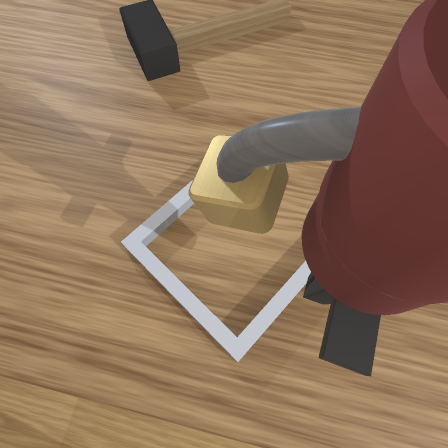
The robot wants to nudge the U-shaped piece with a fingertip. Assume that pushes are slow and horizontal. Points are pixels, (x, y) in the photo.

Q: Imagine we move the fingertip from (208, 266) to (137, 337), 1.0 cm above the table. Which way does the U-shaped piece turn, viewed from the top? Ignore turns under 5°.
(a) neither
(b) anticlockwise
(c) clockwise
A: a
